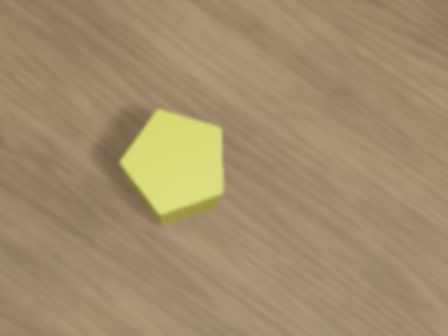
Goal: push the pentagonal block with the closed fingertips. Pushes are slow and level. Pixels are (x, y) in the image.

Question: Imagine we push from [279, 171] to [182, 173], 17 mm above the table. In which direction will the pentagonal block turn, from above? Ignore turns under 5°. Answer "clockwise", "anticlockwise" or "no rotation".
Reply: no rotation
